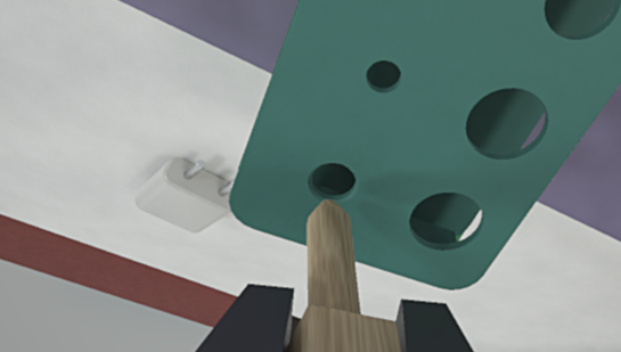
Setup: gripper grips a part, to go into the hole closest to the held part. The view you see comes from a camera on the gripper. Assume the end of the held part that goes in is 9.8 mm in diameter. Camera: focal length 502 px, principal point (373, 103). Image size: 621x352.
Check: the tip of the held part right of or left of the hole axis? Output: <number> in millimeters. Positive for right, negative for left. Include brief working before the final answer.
Tip at (328, 206), hole at (333, 183)
Gap along the axis ≈ 8.6 mm
Pushed straight in, it lands at (330, 184)
Its miss has a component of 2.1 px left
Scale that way ≈ 3.97 px/mm
Offset = 2.1 / 3.97 = 0.5 mm
So: -0.5

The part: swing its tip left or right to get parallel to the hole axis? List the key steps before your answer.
Tip at (328, 206)
30 mm back along its center line: (334, 311)
If it were straight, that would be at (314, 309)
The difference has a component of 19.3 px right
At about 5.42 px/mm, that's 19.3 / 5.42 = 3.6 mm
Its tail end leans asin(3.6 / 30) = 7° that way, so its tip points left
So: right
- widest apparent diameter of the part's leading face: 17 px
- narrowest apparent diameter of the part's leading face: 13 px
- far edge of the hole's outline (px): (330, 201)
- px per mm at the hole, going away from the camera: 3.2
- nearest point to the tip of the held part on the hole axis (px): (330, 204)
